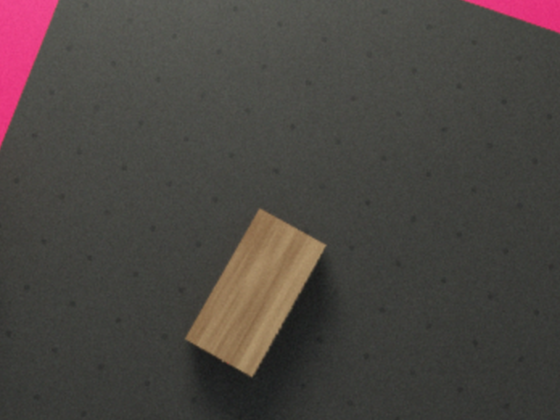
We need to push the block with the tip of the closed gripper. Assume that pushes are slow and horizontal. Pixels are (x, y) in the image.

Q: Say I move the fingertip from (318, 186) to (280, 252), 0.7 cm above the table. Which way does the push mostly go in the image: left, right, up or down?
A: down

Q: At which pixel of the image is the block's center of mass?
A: (256, 293)

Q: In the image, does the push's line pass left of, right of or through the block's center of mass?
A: Through it

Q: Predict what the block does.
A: It slides along with almost no turn.
